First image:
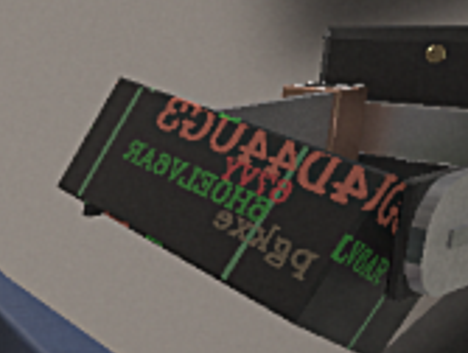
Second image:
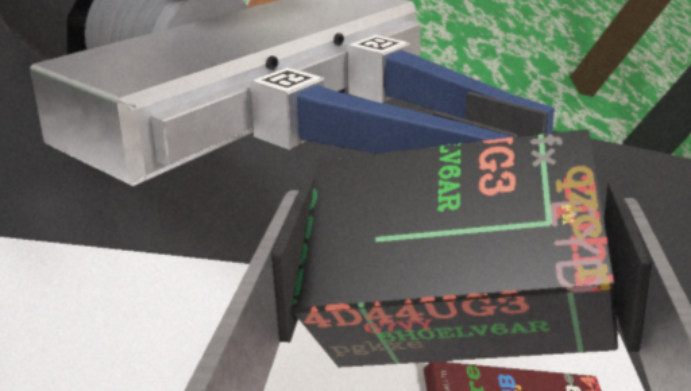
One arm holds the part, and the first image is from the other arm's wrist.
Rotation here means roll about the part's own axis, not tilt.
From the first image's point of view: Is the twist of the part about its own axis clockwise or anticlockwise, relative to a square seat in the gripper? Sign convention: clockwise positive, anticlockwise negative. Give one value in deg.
12
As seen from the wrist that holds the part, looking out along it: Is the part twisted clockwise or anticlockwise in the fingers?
anticlockwise
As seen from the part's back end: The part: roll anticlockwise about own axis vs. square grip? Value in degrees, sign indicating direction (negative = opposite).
12
